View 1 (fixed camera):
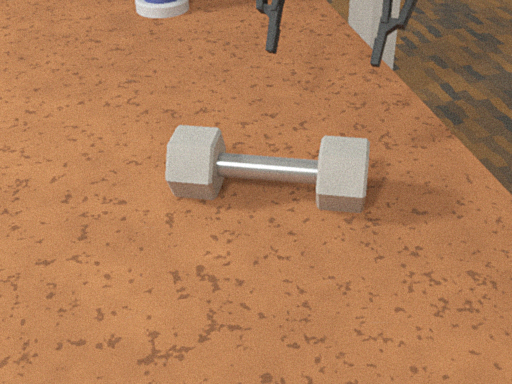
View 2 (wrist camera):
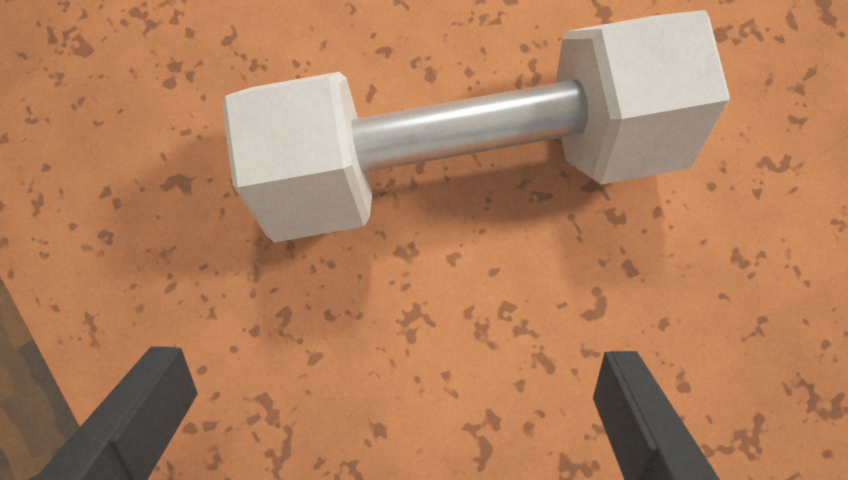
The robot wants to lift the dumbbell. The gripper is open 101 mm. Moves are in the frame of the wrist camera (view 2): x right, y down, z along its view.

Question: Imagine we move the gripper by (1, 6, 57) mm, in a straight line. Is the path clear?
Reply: Yes

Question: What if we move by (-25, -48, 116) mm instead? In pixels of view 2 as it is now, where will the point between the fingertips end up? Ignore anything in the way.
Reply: (358, 209)

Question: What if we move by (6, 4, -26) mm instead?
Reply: (412, 436)
